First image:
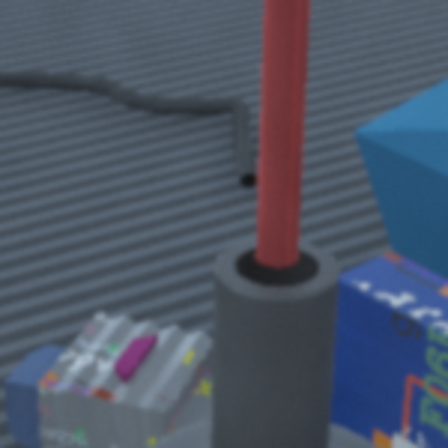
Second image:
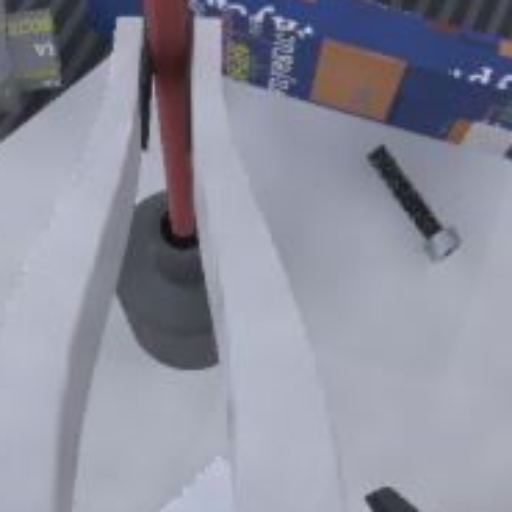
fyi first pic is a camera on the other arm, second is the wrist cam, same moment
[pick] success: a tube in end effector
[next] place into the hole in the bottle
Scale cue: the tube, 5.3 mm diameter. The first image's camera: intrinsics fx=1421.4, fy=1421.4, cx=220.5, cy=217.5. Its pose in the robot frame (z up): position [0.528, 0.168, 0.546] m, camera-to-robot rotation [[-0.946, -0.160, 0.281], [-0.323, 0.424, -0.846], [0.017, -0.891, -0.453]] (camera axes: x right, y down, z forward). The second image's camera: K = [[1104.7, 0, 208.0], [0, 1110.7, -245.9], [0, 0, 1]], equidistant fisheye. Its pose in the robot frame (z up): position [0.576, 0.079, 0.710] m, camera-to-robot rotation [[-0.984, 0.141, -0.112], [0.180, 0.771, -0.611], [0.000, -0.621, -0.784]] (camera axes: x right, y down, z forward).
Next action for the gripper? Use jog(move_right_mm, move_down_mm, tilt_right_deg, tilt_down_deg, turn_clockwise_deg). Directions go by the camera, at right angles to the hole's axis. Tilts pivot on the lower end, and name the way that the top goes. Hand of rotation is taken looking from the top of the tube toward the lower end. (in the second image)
jog(0.0, 0.0, 0, 0, 0)
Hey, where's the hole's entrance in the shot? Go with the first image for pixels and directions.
(276, 265)
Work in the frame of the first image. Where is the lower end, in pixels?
(277, 256)
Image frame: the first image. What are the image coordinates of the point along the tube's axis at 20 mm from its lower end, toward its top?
(283, 108)
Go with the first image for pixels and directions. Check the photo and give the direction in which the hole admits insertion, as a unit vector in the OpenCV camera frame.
[-0.02, 0.89, 0.45]
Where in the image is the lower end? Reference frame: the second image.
(183, 225)
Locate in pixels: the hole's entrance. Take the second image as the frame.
(183, 227)
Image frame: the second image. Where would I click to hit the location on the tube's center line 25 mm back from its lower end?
(180, 196)
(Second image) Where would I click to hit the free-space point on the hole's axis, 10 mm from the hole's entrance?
(182, 216)
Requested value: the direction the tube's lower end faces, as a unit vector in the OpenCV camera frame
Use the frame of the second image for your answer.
[0.00, 0.62, 0.78]
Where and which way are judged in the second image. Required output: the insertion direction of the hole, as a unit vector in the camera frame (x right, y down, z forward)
[0.00, 0.62, 0.78]
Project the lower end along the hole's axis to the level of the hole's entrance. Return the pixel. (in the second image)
(183, 227)
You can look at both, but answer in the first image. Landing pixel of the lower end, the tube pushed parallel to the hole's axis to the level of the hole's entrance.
(276, 265)
